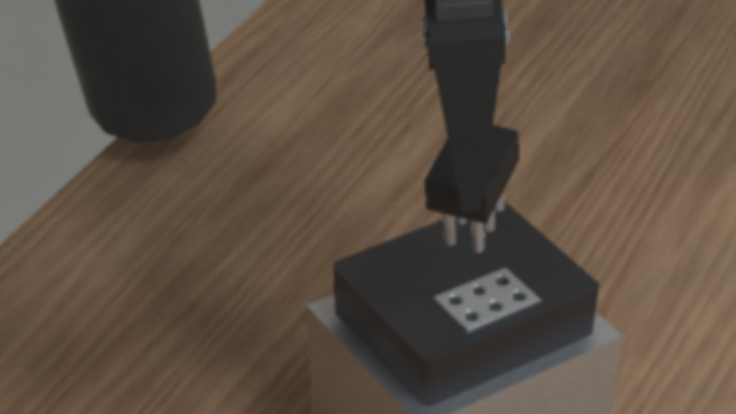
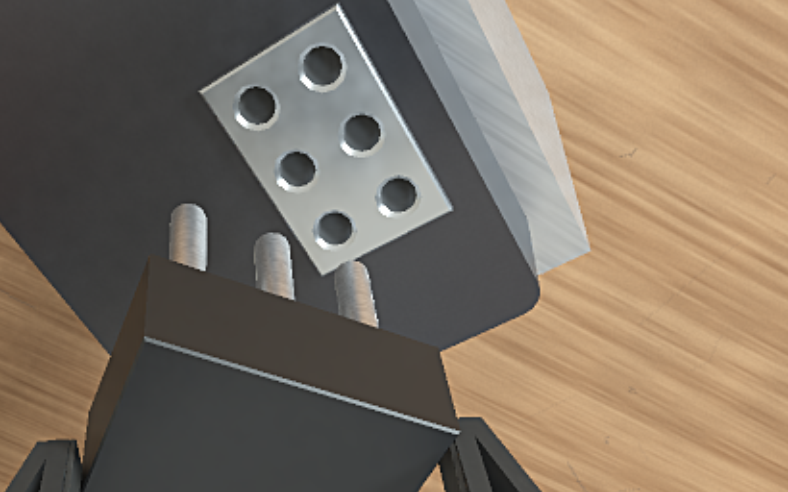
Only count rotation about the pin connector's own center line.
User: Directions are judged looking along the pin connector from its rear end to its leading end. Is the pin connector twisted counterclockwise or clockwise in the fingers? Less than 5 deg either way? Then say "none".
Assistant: Clockwise

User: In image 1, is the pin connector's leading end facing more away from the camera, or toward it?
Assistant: Away

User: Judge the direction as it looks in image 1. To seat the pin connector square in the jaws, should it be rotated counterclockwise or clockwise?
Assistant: Counterclockwise
